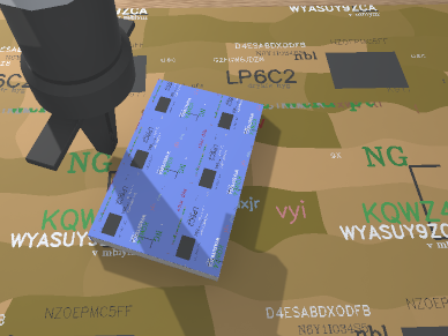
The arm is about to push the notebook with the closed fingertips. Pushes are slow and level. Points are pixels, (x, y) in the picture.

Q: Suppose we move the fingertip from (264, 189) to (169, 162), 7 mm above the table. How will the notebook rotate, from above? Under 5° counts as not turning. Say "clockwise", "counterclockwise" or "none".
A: none
